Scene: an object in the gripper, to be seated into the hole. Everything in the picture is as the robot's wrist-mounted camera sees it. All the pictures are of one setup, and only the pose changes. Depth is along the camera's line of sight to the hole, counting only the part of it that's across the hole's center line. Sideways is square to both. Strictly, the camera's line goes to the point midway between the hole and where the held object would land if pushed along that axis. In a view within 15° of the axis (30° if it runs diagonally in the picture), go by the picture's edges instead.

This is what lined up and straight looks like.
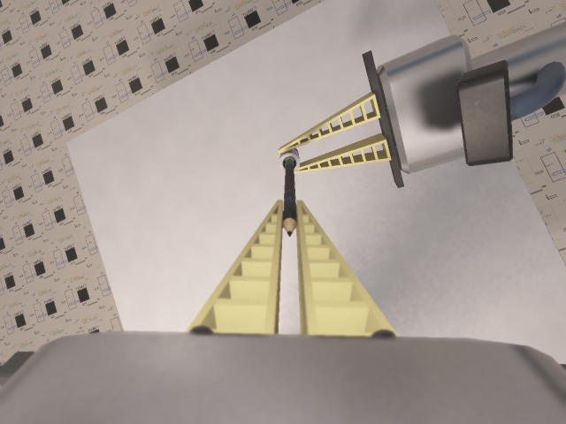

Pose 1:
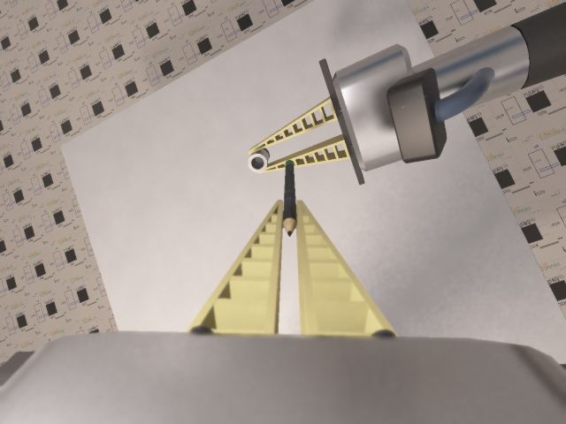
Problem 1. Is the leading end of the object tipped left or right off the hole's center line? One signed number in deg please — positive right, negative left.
0

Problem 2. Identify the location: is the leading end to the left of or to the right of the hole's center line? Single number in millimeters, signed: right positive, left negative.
+33

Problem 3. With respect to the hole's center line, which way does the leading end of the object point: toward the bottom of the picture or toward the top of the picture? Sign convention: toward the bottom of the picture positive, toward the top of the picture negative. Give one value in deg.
0

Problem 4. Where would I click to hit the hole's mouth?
[257, 163]

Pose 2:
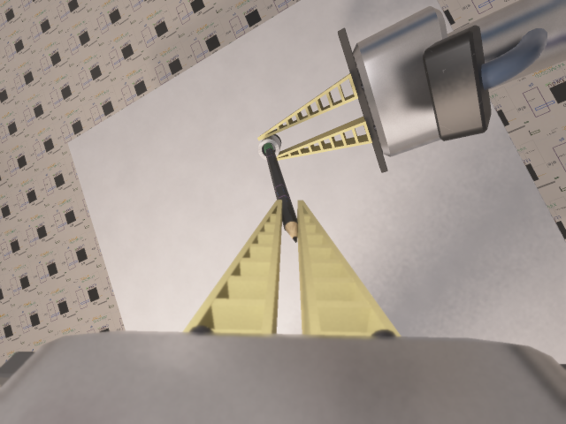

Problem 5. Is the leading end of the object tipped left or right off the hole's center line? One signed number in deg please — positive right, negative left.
-11

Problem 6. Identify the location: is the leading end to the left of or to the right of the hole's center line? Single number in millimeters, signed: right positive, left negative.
0

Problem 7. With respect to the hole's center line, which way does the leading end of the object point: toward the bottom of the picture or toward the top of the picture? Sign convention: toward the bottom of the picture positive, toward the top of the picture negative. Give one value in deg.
-8

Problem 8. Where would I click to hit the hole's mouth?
[268, 149]

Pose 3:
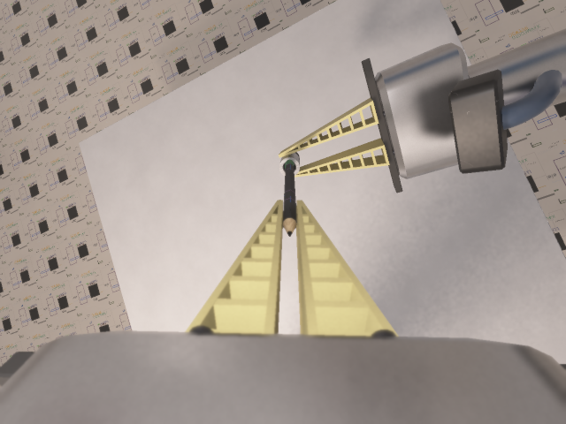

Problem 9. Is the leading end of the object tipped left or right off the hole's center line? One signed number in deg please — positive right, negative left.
-2

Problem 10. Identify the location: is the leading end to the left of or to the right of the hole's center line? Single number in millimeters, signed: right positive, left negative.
0

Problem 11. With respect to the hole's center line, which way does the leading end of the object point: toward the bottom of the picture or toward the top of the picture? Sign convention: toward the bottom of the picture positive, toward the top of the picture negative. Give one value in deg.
0

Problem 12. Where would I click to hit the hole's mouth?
[289, 167]

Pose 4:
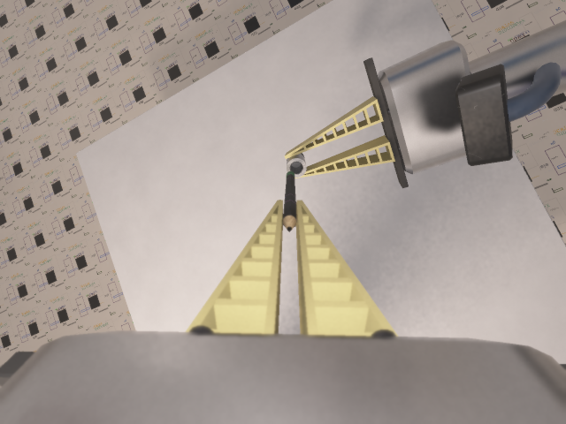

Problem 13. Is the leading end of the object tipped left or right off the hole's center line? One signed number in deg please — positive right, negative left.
0

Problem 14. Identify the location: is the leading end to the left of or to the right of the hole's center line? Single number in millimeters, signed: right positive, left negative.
-6

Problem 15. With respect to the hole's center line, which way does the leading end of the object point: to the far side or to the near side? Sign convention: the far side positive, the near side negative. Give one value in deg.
+5

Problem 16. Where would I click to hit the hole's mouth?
[296, 168]

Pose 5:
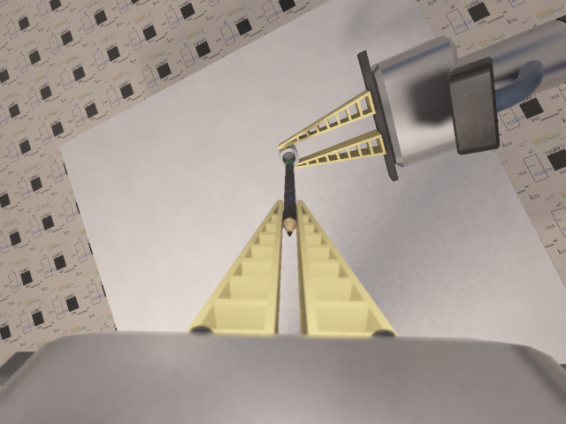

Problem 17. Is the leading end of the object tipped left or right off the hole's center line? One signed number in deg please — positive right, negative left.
+2

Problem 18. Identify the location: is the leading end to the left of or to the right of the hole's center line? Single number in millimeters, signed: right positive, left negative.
0

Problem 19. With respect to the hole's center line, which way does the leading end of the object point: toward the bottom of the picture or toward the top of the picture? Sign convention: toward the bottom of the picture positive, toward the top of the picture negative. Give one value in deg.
-1

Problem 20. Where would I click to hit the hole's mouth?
[289, 158]

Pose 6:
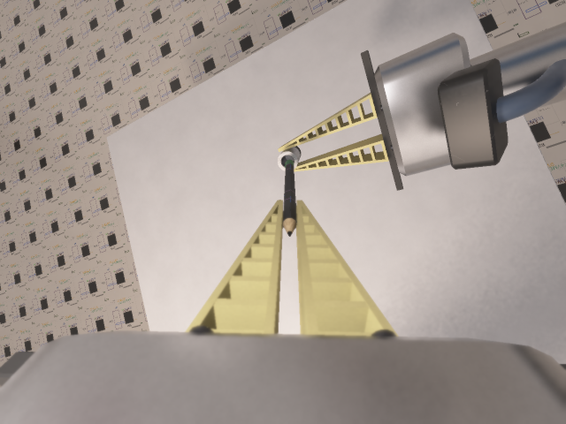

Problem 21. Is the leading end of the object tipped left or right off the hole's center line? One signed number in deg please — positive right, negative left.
-7

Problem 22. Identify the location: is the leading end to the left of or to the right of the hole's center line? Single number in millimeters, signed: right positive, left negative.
+3

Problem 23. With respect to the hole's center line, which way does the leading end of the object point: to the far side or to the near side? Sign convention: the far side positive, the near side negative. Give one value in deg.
+4

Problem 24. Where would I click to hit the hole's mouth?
[287, 161]

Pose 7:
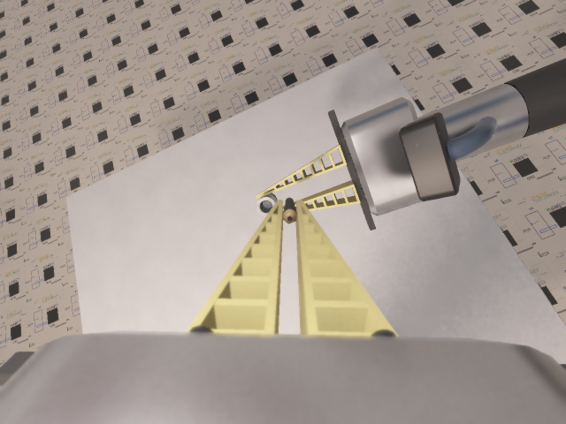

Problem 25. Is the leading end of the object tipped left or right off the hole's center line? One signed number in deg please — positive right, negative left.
0

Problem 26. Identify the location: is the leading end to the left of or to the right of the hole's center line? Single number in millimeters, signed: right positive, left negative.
+24

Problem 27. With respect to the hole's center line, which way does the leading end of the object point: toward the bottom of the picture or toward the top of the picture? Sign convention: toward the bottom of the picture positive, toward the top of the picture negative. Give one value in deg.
+6

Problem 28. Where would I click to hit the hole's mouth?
[266, 206]
